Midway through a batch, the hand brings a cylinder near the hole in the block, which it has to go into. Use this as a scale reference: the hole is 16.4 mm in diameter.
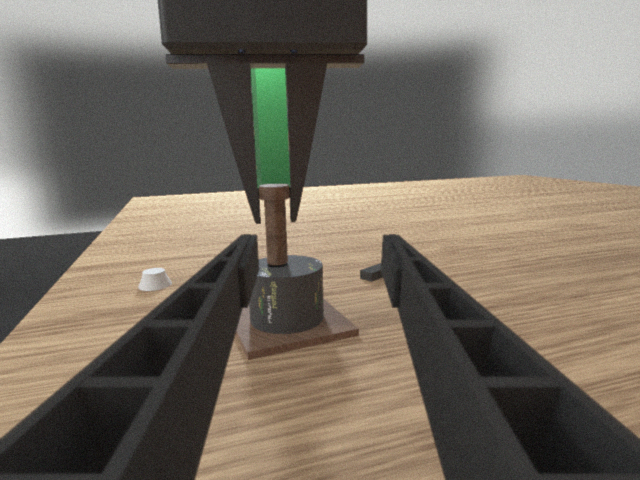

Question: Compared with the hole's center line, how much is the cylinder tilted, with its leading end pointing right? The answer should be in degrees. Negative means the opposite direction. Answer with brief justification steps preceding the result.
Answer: Leading end at (277, 261)
50 mm back along its center line: (274, 198)
If it were straight, that would be at (274, 198)
The difference has a component of 0.2 px right
At about 1.34 px/mm, that's 0.2 / 1.34 = 0.1 mm
Its upper end leans asin(0.1 / 50) = 0° that way
Final answer: 0
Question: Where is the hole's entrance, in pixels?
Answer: (277, 264)
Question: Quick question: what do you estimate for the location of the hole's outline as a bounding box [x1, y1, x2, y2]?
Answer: [267, 261, 288, 267]
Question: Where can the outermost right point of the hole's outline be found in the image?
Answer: (288, 263)
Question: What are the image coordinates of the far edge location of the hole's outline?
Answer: (277, 261)
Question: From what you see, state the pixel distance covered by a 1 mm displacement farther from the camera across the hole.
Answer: 0.4
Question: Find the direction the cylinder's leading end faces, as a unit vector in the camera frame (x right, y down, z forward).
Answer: [0.02, 0.97, 0.24]
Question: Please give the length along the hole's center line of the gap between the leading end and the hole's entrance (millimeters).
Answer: 2.1 mm
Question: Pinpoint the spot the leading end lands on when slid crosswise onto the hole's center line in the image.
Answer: (277, 261)
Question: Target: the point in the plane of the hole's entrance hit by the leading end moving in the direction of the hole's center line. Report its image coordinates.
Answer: (277, 264)
